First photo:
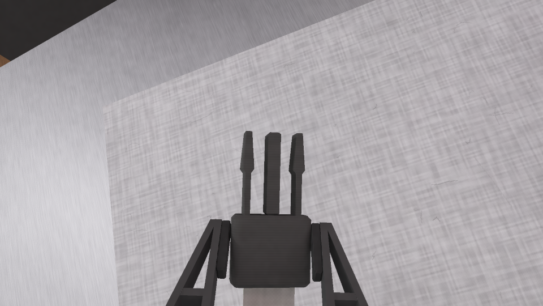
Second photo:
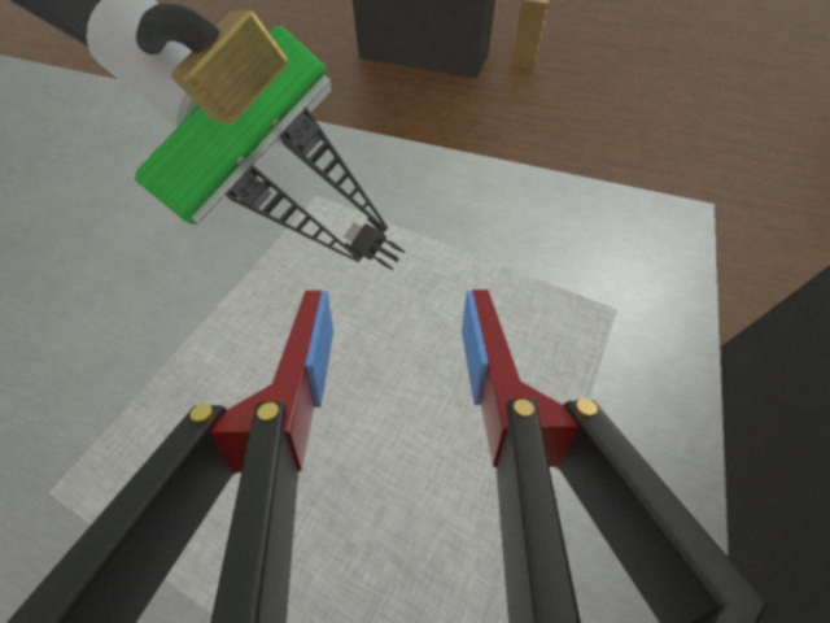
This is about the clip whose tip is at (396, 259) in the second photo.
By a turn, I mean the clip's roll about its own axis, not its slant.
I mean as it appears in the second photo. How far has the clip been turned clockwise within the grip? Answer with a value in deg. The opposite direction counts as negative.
-9
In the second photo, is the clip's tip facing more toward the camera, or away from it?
toward
